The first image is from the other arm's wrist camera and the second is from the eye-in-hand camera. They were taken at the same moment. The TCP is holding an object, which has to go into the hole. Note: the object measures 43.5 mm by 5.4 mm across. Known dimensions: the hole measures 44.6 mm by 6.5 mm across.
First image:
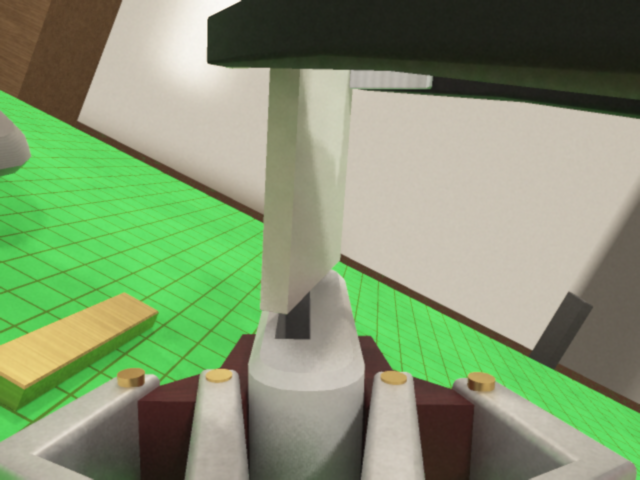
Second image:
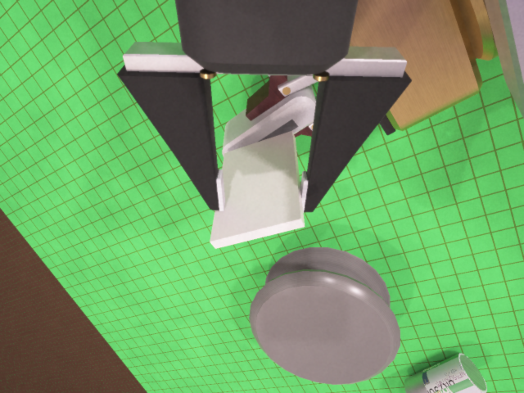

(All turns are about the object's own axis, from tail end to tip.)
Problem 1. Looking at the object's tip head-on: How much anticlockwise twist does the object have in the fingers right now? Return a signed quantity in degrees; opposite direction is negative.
-23
